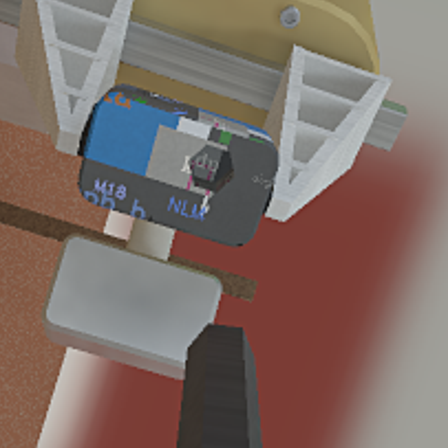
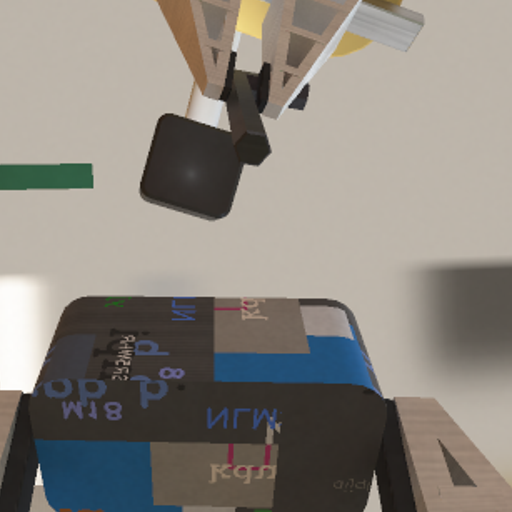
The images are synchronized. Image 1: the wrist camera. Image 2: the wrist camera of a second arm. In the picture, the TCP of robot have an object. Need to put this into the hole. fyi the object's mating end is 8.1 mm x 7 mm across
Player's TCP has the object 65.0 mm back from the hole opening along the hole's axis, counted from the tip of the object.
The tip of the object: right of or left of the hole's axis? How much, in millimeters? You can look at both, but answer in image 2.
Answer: 4.7 mm right
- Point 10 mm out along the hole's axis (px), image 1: (212, 179)
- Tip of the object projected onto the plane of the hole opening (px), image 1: (213, 220)
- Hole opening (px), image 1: (211, 168)
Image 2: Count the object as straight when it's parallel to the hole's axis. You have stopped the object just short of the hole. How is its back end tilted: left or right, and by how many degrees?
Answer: Left, 2°
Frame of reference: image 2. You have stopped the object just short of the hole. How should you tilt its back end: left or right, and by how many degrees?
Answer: Right, 2°
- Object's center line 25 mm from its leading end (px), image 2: (244, 116)
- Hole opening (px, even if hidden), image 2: (251, 382)
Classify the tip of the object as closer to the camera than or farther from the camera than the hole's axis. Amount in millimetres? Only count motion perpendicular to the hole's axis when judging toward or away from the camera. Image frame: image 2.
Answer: 8.5 mm closer
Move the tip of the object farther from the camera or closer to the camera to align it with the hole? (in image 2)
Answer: Farther
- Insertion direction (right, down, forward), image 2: [-0.04, 0.55, -0.83]
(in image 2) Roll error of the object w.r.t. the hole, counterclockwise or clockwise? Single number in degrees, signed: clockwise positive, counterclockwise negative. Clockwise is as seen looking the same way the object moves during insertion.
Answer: -10
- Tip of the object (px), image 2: (252, 149)
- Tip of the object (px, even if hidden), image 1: (221, 351)
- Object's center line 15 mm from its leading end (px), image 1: (220, 405)
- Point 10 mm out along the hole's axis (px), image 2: (247, 337)
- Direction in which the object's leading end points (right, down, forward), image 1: [0.04, -0.46, 0.89]
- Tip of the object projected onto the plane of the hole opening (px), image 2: (282, 323)
